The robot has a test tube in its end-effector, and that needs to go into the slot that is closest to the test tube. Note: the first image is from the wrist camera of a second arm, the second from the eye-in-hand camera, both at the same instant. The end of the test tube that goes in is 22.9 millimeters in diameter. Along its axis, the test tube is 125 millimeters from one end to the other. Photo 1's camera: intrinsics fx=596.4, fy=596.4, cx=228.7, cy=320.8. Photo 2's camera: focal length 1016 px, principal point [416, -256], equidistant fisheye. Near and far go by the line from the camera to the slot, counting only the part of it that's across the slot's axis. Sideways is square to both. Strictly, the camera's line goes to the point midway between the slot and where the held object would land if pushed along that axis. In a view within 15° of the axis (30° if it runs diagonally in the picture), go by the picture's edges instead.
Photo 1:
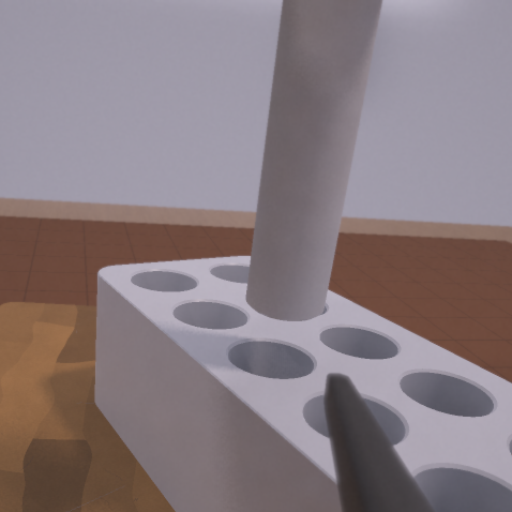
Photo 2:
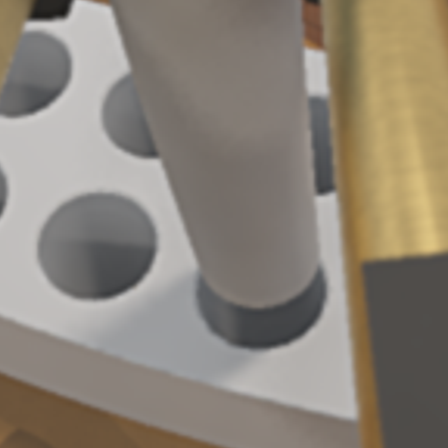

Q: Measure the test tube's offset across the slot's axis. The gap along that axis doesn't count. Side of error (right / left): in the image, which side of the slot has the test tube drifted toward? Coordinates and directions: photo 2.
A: Right
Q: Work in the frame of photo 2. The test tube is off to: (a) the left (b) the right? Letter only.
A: b
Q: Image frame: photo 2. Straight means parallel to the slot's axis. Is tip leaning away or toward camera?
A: away
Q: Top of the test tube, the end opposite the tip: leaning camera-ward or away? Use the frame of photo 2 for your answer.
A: Camera-ward
